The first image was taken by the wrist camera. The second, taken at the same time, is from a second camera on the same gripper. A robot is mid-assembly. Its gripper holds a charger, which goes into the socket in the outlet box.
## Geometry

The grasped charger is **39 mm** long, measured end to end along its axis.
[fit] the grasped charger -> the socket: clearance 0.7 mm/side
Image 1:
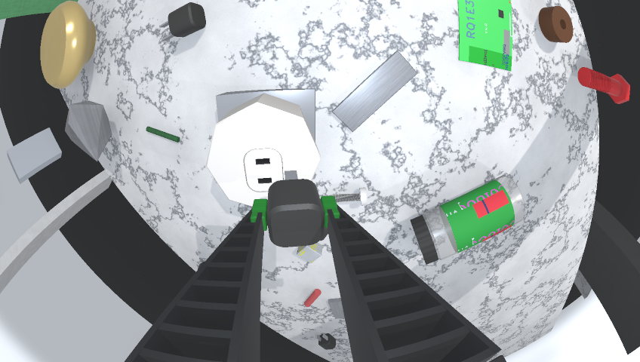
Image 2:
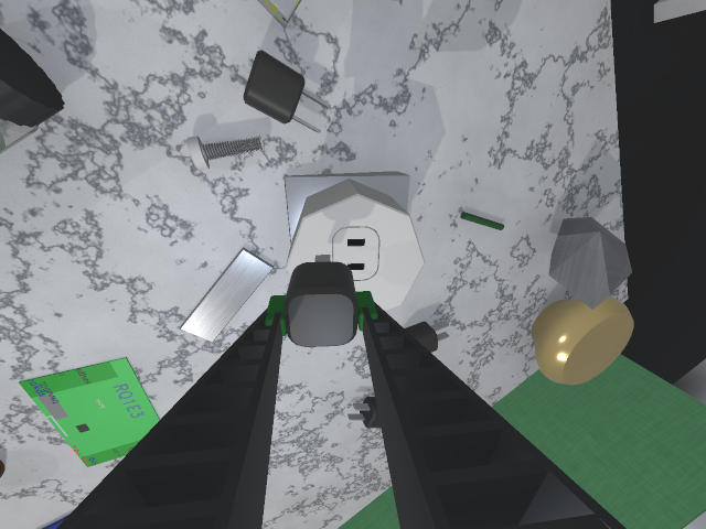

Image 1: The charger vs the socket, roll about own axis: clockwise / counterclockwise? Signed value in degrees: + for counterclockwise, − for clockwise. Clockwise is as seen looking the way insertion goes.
-0.6
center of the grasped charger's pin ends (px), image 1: (290, 182)
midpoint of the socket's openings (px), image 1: (263, 171)
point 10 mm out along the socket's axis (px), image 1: (262, 178)
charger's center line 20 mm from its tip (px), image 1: (293, 203)
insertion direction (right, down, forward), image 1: [-0.14, -0.47, 0.87]
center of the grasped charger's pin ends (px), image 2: (323, 269)
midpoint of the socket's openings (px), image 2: (356, 254)
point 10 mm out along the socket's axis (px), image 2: (358, 263)
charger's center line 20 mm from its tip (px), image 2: (322, 292)
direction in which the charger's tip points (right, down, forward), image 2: [-0.08, -0.43, 0.90]
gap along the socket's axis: 15 mm
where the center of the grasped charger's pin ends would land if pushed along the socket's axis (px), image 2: (323, 255)
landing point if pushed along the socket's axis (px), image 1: (290, 169)

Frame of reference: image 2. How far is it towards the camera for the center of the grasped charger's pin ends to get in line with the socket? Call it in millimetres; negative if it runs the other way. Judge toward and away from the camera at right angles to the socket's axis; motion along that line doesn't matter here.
-2

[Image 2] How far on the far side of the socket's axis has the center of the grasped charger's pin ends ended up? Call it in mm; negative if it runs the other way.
-2

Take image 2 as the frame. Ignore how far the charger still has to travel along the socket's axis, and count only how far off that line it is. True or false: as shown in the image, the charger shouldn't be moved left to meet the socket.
True

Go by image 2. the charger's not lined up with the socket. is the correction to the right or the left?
to the right
